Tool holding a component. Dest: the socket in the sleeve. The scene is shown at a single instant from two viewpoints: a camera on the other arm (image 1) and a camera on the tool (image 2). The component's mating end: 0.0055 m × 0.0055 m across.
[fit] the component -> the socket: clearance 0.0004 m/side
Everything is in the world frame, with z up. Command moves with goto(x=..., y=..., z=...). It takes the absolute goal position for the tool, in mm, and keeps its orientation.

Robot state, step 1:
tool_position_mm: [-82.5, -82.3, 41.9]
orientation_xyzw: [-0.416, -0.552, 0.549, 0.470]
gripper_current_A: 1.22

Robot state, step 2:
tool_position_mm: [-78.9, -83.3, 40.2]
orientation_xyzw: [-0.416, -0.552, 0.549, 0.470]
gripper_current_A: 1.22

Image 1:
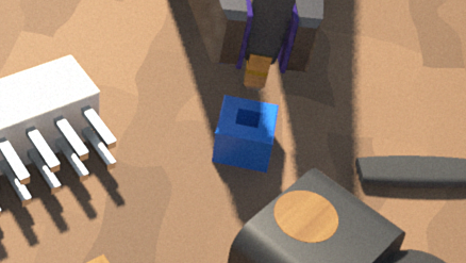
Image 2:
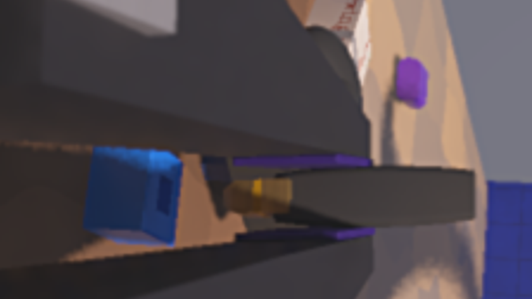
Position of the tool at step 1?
[-82.5, -82.3, 41.9]

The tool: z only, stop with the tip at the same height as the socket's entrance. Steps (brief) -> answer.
Now at [-78.9, -83.3, 40.2]
Move by [0.0, 0.0, -11.5]
x: -78.9 + 0.0 = -78.9
y: -83.3 + 0.0 = -83.3
z: 40.2 - 11.5 = 28.7
Answer: goto(x=-78.9, y=-83.3, z=28.7)
